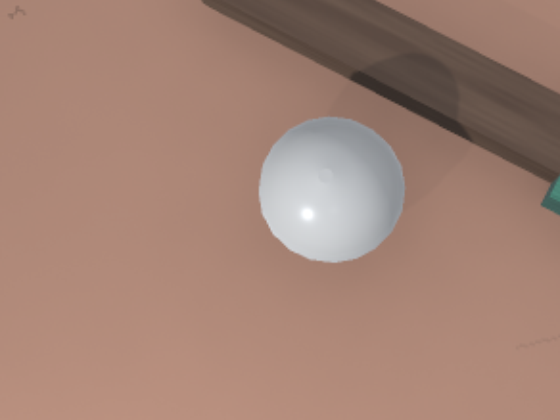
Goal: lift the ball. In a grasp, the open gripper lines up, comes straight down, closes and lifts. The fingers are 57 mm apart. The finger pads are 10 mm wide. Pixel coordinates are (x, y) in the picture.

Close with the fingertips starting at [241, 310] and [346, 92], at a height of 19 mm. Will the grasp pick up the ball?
Yes
